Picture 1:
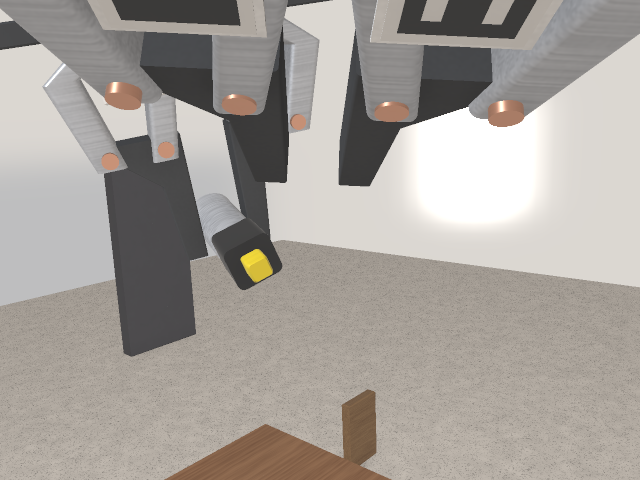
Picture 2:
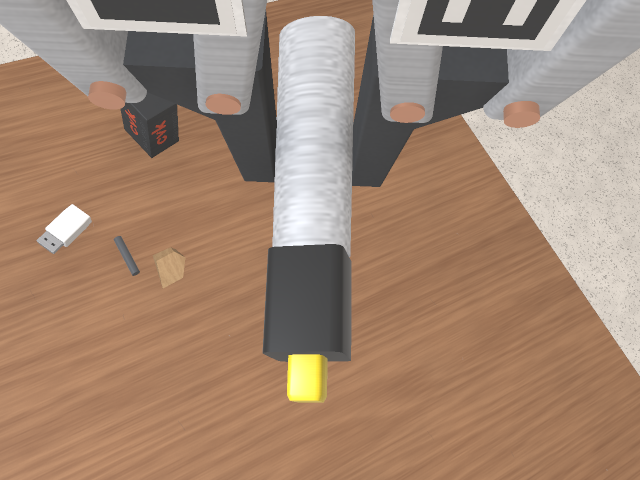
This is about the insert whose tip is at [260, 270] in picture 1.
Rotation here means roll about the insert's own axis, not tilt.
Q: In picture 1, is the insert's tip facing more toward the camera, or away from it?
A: Toward
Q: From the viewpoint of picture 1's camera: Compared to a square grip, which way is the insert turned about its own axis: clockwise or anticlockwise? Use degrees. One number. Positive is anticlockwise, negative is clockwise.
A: 14
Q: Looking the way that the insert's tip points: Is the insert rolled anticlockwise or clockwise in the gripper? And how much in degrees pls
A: Clockwise, 14 deg
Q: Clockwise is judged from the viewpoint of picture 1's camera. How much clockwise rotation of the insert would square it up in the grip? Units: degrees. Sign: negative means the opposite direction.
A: 14
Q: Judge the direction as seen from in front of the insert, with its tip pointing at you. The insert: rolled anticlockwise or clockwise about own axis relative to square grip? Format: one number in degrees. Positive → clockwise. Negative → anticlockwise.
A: -14
